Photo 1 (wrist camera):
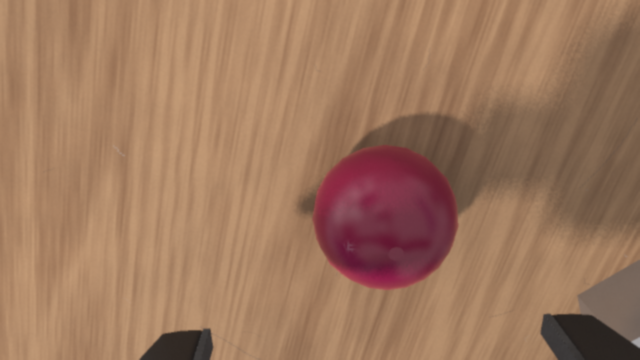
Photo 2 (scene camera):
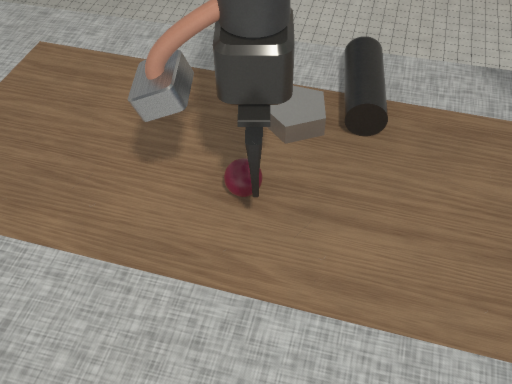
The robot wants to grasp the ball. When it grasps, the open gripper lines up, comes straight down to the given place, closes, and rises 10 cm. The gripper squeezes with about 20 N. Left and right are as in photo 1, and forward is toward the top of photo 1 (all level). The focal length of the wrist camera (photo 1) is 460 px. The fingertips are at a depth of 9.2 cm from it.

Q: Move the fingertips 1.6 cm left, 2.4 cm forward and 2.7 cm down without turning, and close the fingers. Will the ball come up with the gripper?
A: No

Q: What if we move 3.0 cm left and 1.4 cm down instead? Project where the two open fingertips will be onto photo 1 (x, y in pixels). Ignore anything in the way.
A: [94, 295] and [382, 282]

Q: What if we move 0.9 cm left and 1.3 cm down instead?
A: [183, 297] and [474, 285]
